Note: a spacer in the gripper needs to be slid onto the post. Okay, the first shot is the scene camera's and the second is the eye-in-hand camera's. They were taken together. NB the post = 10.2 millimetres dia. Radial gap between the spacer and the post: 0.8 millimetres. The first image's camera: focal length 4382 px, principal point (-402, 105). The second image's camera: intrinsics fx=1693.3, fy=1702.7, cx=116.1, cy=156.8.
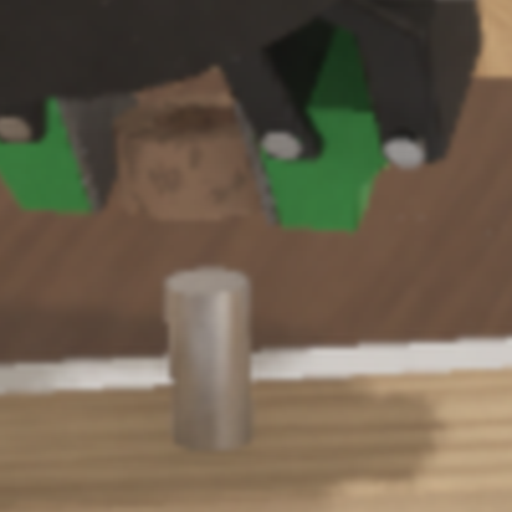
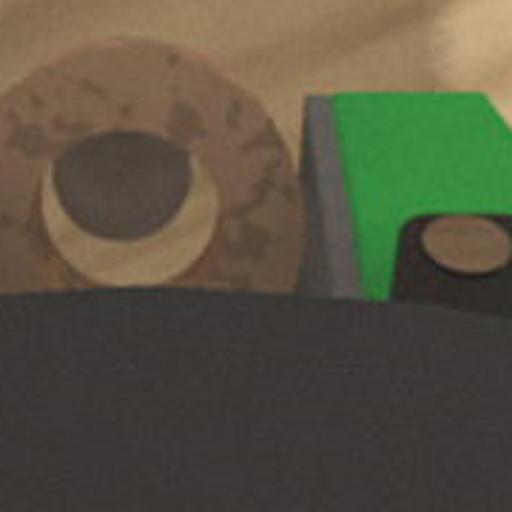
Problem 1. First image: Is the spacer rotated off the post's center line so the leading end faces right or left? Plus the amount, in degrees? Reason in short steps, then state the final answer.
Leading end at (206, 195)
10 mm back along its center line: (199, 119)
If it were straight, that would be at (202, 119)
The difference has a component of 3.1 px left
At about 8.07 px/mm, that's 3.1 / 8.07 = 0.4 mm
Its back end leans asin(0.4 / 10) = 2° that way, so its leading end points right
=> Right, 2 degrees

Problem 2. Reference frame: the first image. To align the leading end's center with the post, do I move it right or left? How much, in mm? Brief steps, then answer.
Leading end at (206, 195), post at (206, 281)
Gap along the axis ≈ 11.5 mm
Pushed straight on, it lands at (209, 282)
Its miss has a component of 3.3 px right
Scale that way ≈ 7.98 px/mm
Offset = 3.3 / 7.98 = 0.4 mm
=> Left, 0.4 mm

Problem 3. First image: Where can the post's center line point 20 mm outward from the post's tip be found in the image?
(200, 130)

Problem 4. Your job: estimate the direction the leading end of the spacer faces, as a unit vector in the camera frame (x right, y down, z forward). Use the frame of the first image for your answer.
[0.11, 0.96, 0.25]

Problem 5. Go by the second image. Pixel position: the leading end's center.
(130, 200)

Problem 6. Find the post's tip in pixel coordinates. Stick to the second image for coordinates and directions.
(121, 172)

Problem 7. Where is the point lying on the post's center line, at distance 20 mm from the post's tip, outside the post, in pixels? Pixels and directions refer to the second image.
(122, 216)

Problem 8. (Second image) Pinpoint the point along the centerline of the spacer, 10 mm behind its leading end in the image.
(125, 226)

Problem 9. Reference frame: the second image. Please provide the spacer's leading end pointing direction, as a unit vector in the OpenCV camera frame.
[0.04, -0.13, 0.99]

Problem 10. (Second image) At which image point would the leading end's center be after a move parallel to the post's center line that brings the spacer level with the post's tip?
(129, 176)

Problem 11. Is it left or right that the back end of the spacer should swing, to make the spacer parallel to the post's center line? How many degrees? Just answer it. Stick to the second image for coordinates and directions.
Right, 2 degrees
